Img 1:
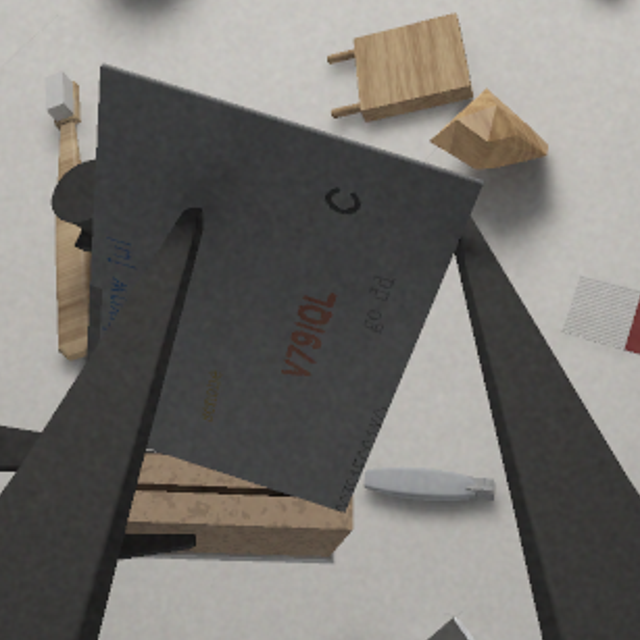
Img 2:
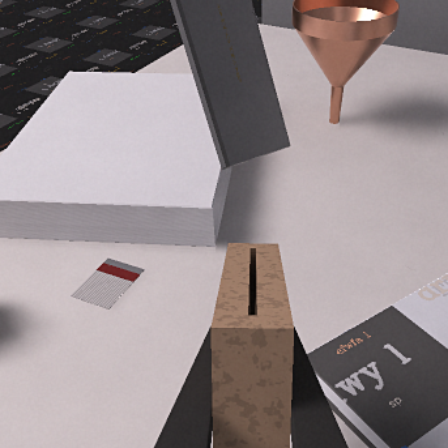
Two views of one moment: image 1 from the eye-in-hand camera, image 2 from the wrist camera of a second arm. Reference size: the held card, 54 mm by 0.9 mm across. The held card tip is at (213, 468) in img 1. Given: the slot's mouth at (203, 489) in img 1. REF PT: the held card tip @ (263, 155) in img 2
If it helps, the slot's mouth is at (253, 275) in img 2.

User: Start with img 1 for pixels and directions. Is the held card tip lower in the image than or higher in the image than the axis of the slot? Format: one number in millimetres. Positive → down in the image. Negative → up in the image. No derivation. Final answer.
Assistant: 2.1
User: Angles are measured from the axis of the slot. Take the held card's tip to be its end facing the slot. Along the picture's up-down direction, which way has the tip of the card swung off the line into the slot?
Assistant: Downward
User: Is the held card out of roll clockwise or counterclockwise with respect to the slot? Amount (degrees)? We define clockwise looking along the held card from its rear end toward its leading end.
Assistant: clockwise, 16 degrees
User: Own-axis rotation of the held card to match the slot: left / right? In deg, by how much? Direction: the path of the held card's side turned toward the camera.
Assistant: right, 16 degrees
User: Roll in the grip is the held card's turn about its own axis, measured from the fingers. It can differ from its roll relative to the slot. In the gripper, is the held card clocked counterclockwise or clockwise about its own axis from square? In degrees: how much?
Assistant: clockwise, 13 degrees
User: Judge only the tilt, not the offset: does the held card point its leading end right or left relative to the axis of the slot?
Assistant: left
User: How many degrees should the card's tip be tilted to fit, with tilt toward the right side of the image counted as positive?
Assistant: 4°
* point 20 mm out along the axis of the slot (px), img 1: (206, 466)
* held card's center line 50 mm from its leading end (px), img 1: (251, 299)
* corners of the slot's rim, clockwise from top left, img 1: (81, 480), (322, 490), (322, 498), (79, 488)
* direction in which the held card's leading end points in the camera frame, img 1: [-0.21, 0.75, 0.62]
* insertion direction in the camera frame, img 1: [-0.16, 0.53, 0.83]
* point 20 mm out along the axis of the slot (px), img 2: (253, 187)
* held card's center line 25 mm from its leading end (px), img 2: (229, 34)
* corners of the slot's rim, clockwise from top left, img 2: (250, 248), (256, 248), (257, 314), (248, 314)
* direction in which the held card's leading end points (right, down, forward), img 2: [0.29, 0.92, 0.27]
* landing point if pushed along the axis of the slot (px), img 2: (261, 273)
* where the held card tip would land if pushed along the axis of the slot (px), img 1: (209, 499)
